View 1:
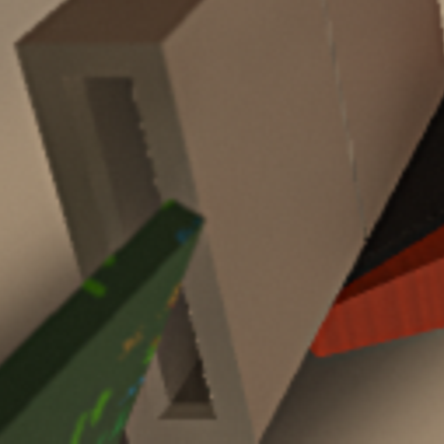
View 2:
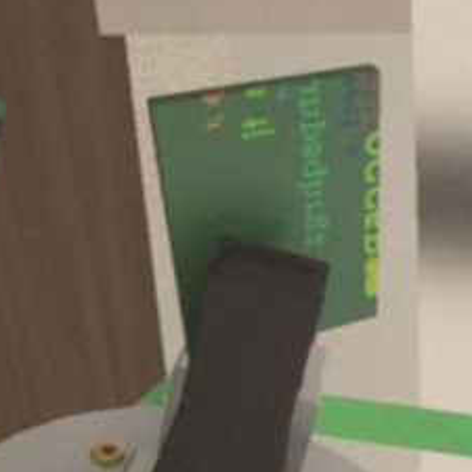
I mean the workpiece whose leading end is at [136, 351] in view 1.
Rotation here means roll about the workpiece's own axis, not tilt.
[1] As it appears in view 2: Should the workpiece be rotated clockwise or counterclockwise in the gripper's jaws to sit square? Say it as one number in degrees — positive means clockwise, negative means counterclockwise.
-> 27.6
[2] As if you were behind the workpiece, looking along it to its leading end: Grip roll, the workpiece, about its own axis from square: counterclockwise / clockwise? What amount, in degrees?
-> clockwise, 27.6 degrees
